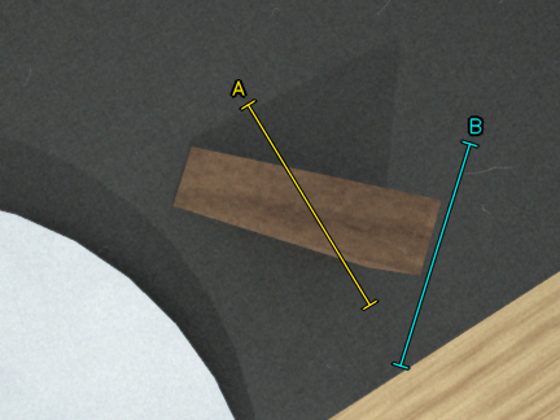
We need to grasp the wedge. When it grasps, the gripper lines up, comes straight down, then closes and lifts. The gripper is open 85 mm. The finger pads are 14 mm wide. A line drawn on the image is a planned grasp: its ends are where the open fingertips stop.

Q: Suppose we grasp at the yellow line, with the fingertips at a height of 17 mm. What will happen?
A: It slips out as the fingers close.
